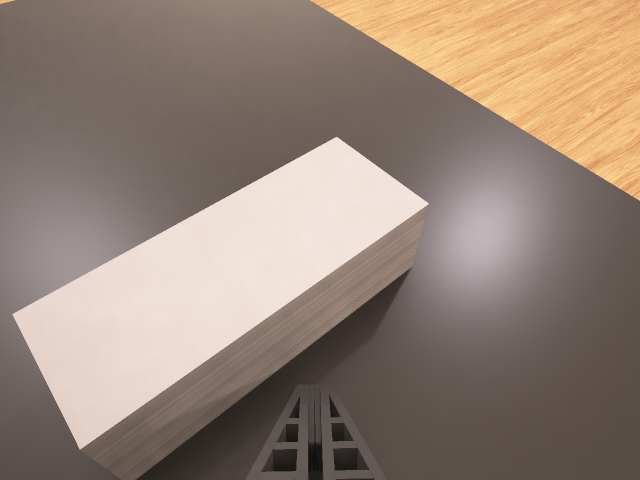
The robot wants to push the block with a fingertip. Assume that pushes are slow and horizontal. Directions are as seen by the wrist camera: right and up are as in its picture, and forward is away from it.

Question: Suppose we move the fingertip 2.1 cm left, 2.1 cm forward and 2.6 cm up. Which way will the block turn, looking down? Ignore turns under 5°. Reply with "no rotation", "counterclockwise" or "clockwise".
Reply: no rotation

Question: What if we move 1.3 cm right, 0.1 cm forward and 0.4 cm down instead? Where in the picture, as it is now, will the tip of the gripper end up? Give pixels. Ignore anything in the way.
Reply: (351, 407)
